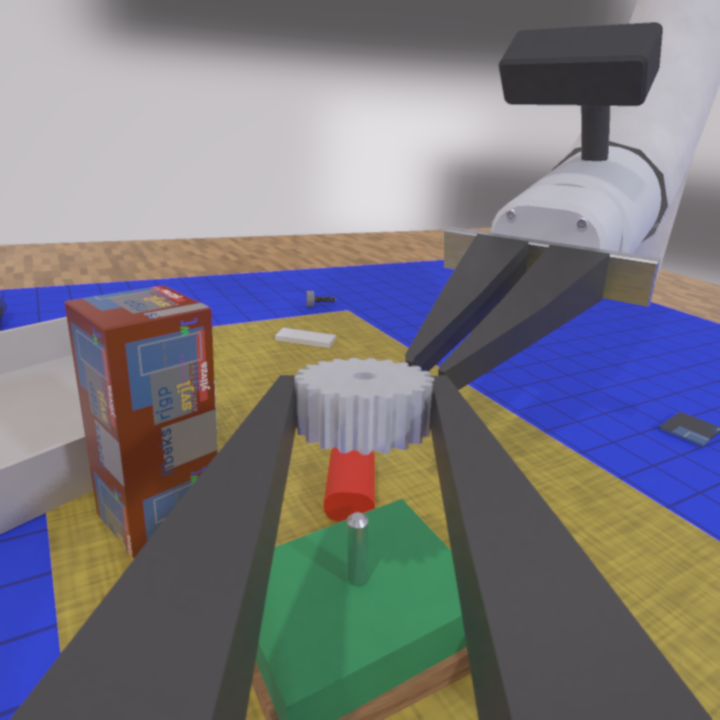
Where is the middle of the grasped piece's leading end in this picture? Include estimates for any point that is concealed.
[363, 425]
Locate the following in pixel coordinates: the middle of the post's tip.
[357, 516]
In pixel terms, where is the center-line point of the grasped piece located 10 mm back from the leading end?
[364, 388]
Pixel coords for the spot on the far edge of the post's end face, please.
[357, 512]
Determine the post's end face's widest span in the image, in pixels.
12 px
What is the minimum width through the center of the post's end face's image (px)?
8 px
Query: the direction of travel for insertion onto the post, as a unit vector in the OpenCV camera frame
[0.00, 0.90, 0.43]
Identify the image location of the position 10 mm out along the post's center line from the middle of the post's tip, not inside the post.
[357, 488]
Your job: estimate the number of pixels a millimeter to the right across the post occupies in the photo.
3.5
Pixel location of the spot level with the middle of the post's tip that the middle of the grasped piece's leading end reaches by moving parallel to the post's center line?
[362, 520]
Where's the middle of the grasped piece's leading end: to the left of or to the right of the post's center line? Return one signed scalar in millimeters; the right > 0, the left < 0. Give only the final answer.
1
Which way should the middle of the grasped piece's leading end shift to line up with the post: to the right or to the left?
Left
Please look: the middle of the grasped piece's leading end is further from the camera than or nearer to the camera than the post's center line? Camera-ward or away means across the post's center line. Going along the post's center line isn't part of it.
Nearer
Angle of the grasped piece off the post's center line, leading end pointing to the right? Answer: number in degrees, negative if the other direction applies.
-1
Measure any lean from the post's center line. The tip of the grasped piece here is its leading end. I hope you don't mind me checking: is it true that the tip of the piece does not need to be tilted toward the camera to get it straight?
Yes
